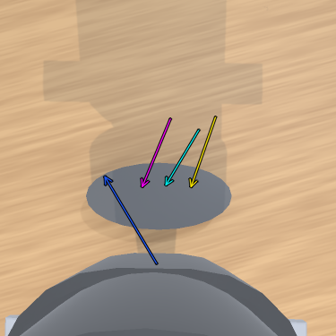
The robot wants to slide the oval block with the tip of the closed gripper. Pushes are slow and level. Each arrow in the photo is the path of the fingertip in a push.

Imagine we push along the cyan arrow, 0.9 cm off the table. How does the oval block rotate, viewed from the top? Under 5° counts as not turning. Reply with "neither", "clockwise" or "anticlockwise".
neither
